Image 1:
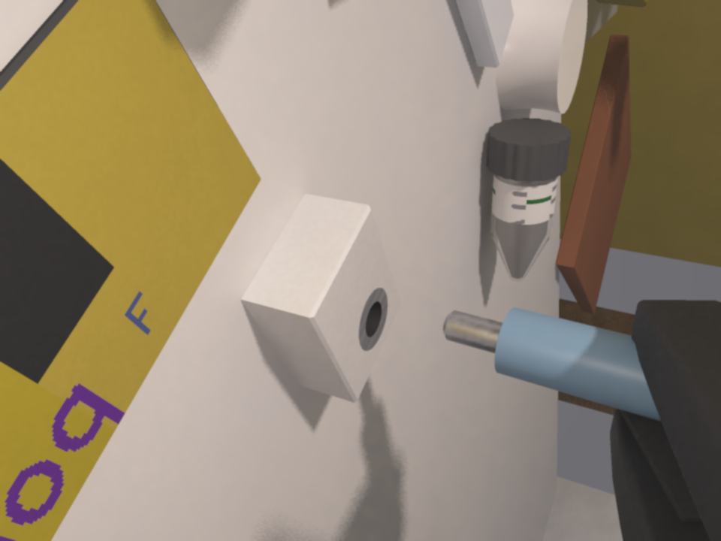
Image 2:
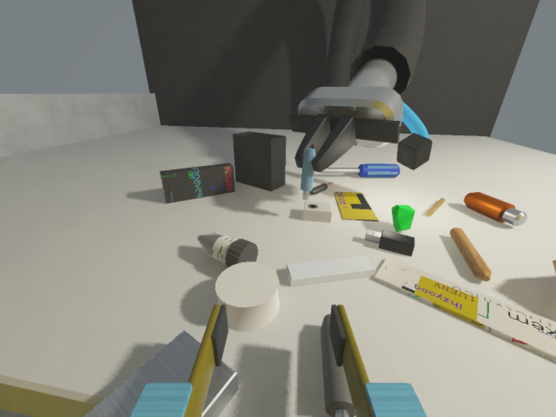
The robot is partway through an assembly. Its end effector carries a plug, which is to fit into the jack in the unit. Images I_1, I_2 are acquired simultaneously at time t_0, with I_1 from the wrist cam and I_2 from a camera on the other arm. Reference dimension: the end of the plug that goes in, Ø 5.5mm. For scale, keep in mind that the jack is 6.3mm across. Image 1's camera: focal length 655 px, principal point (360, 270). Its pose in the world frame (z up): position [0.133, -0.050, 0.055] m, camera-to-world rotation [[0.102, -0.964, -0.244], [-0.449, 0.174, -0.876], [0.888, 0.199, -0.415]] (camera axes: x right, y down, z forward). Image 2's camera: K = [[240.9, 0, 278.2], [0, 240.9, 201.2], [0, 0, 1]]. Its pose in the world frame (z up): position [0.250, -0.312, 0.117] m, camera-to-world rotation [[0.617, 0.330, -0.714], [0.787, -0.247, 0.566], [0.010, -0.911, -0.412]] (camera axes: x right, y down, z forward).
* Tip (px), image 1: (447, 324)
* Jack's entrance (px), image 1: (373, 319)
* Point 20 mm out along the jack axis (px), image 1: (487, 348)
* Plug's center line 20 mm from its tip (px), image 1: (559, 354)
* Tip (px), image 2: (305, 199)
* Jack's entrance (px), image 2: (312, 206)
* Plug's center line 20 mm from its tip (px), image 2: (307, 180)
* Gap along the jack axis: 9.8 mm
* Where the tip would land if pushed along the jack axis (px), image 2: (304, 208)
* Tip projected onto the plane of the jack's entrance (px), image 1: (397, 311)
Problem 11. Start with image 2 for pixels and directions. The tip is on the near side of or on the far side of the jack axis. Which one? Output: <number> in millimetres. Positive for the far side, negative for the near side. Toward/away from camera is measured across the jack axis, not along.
-6.7
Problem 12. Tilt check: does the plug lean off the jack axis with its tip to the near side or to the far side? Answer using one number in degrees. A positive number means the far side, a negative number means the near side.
-3
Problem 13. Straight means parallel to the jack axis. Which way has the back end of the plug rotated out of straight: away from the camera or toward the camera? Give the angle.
Away from the camera, 3°
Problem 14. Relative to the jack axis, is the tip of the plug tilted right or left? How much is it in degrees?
2° left
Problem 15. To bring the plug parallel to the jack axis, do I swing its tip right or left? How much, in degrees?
2° right
